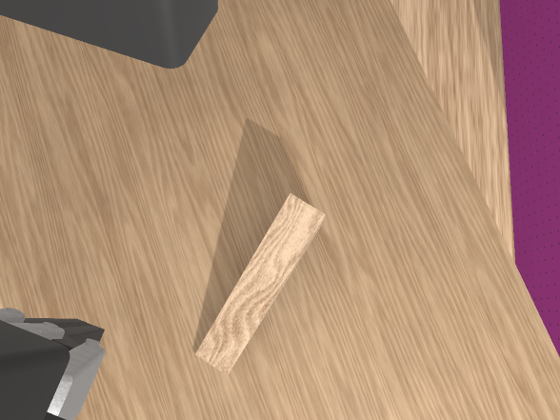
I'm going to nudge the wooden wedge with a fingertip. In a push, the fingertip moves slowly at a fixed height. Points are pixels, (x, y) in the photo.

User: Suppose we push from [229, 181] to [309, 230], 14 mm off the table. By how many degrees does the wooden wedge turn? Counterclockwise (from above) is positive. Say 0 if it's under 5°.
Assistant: -27

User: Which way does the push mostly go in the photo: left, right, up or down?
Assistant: right
